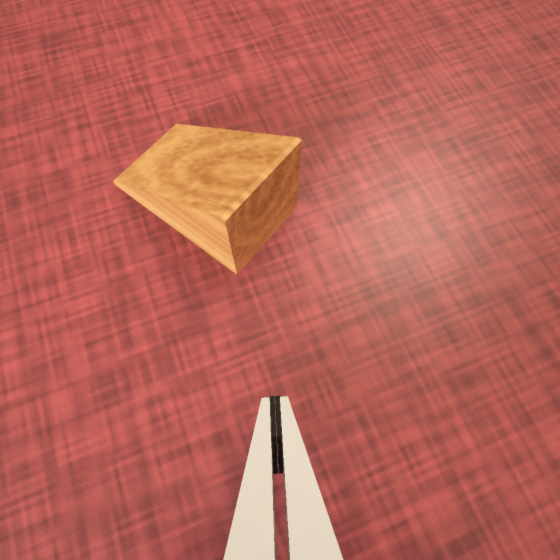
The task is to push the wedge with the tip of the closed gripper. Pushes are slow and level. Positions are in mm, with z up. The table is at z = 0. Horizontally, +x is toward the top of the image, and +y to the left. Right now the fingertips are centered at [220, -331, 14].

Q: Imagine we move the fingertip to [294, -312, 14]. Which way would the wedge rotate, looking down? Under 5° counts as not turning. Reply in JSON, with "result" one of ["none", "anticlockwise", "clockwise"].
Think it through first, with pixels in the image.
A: The push goes from [275, 414] to [228, 219].
In the image, it goes mostly up.
The center of mass is at [218, 188].
The push's line passes through the center of mass.
Pushing up, through the center of mass, slides it with almost no turn.
Answer: {"result": "none"}
